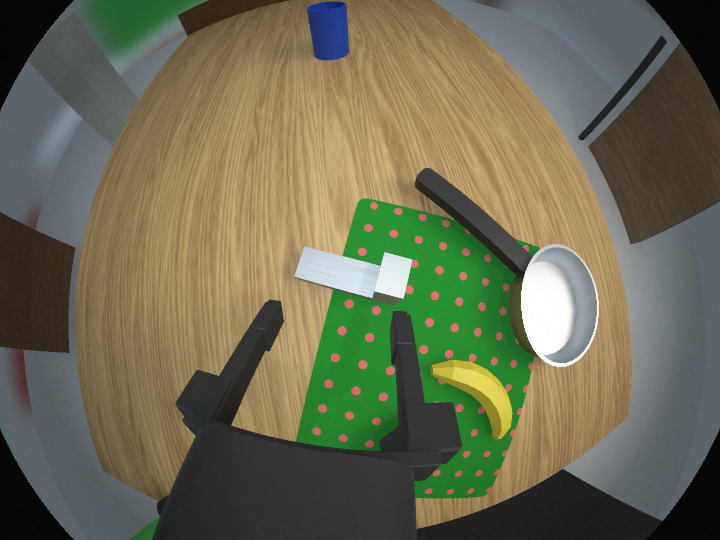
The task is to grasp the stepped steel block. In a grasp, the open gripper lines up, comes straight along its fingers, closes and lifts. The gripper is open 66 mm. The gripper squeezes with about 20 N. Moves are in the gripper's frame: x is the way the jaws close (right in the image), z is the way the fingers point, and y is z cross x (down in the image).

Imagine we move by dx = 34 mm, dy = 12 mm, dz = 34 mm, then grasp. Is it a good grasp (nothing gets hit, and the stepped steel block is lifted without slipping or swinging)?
No.

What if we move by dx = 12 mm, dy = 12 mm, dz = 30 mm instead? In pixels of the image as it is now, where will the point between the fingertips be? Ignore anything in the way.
(358, 306)

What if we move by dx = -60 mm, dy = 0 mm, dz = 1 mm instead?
(245, 306)

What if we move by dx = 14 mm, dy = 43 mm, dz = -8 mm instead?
(355, 375)

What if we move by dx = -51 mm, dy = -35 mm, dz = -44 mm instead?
(204, 301)

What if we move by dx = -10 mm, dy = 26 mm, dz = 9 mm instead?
(322, 337)

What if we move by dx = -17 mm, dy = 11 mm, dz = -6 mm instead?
(307, 335)

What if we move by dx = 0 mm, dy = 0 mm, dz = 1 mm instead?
(335, 317)

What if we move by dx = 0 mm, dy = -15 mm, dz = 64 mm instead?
(347, 253)
